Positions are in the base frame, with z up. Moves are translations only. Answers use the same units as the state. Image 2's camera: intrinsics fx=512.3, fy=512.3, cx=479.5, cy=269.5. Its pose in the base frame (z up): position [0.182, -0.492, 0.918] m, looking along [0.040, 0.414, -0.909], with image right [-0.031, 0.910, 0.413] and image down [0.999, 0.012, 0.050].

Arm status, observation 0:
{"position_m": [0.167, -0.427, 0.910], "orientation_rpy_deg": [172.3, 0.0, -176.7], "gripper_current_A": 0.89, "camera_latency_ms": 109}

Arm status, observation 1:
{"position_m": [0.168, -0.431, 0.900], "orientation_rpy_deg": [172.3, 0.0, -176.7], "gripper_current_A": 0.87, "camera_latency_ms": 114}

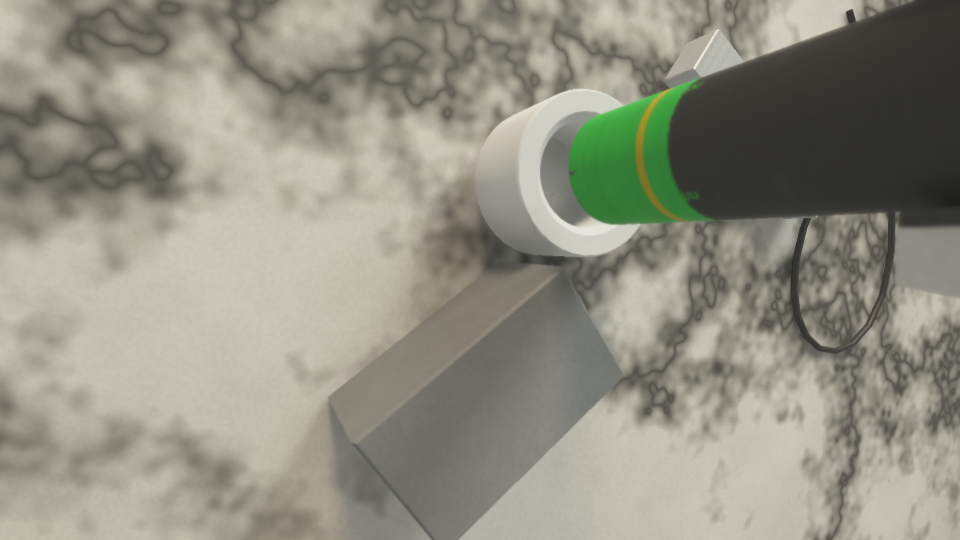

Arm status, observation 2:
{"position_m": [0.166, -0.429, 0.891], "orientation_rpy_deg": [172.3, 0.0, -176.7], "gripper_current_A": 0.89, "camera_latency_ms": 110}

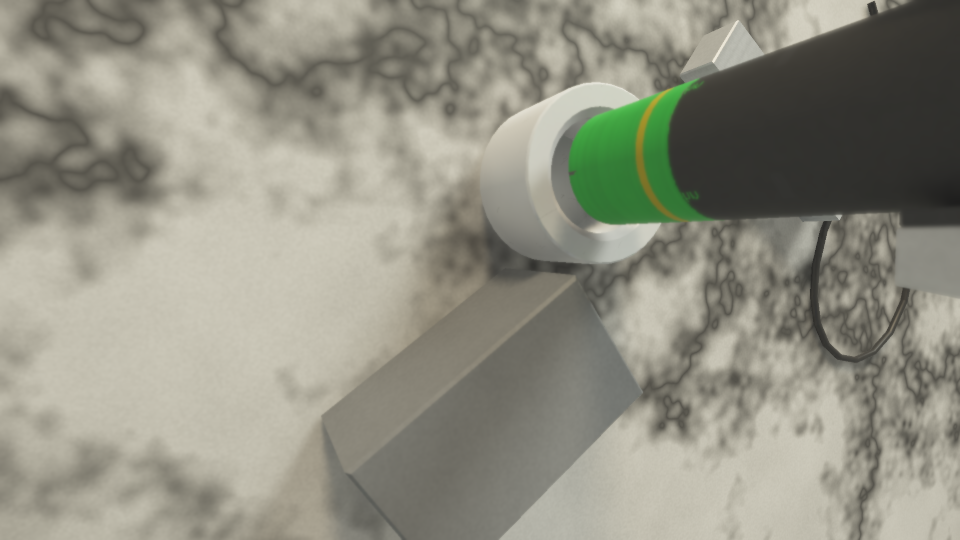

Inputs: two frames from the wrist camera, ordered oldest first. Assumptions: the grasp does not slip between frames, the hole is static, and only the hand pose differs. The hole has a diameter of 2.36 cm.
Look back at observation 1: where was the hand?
[0.168, -0.431, 0.900]

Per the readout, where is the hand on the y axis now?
-0.429 m

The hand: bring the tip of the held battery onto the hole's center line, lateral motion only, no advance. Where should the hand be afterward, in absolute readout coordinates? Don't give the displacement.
[0.166, -0.426, 0.891]

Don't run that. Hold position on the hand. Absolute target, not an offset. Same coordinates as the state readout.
[0.166, -0.429, 0.891]
